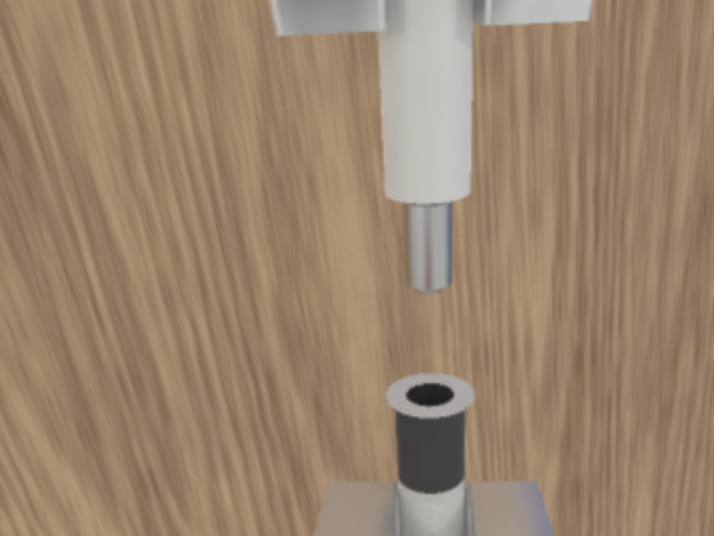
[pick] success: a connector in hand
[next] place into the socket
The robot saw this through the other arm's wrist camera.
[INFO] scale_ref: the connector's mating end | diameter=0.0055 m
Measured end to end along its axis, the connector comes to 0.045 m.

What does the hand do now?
It's lined up and straight, so slide it straight in.
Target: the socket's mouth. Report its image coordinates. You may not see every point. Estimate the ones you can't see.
(430, 394)
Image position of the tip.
(428, 287)
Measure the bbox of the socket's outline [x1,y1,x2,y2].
[405, 382, 454, 407]
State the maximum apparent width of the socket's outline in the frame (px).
49 px
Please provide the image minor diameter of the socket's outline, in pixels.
24 px
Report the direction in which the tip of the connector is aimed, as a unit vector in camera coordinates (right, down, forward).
[0.03, 0.86, 0.51]
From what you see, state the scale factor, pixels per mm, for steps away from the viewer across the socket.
4.0
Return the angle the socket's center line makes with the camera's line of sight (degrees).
60°
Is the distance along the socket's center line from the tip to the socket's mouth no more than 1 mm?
no
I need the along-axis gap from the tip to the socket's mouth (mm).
14.1 mm
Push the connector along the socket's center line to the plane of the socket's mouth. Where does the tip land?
(430, 394)
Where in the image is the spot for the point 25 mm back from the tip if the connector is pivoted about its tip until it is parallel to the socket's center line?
(425, 48)
